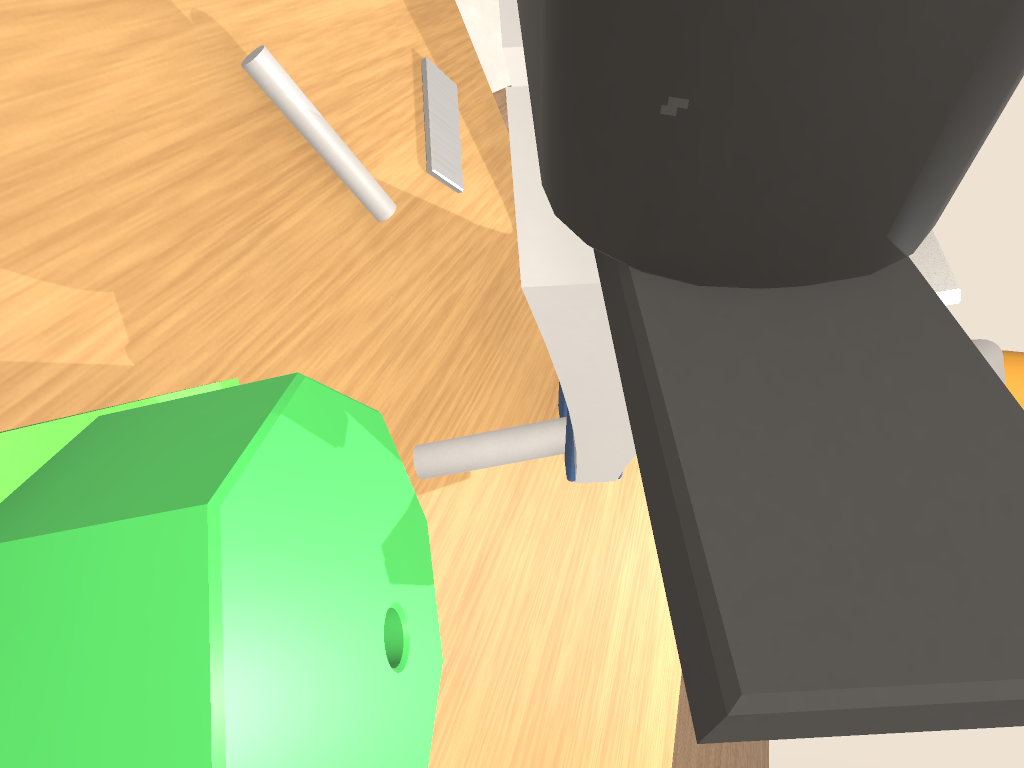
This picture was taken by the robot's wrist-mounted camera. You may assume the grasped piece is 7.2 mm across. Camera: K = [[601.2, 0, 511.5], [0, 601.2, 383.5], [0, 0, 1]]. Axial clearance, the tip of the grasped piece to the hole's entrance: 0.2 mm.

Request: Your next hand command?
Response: Shift the grasped piece 2.98 cm down in the image and 2.18 cm closer to the camera. Then slide it straight in.
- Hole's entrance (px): (397, 636)
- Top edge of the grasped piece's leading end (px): (417, 445)
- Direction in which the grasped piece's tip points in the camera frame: [-0.97, 0.19, 0.14]
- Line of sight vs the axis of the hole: 68°
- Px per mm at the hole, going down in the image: 6.6
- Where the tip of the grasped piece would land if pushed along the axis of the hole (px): (418, 462)
